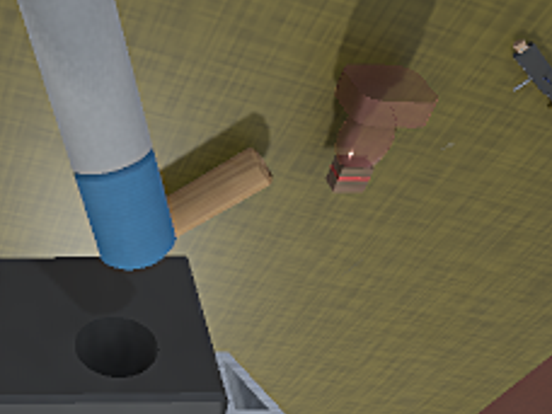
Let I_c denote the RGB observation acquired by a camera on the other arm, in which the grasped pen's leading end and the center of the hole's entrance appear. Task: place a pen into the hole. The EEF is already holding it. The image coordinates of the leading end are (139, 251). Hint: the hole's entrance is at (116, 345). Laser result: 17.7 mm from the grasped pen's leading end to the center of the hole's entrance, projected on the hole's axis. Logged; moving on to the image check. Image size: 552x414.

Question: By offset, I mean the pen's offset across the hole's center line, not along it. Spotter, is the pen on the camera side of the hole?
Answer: No
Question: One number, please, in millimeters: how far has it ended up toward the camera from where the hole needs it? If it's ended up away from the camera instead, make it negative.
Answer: -1.1 mm
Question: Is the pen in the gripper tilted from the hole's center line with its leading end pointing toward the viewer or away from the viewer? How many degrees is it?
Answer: 6 degrees toward
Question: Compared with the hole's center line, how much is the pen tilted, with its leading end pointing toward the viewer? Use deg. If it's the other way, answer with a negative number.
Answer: 6
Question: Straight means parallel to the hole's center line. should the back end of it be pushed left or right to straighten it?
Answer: right
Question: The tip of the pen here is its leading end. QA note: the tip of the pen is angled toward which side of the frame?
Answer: Right
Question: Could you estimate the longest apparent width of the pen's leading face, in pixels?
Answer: 63
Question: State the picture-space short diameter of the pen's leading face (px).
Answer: 32
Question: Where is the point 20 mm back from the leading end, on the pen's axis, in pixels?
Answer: (100, 119)
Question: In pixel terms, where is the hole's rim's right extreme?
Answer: (158, 349)
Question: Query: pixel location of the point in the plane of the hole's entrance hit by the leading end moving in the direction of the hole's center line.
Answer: (131, 342)
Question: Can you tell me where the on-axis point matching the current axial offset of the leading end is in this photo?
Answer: (121, 254)
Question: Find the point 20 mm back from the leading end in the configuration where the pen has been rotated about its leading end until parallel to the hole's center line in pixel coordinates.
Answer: (150, 121)
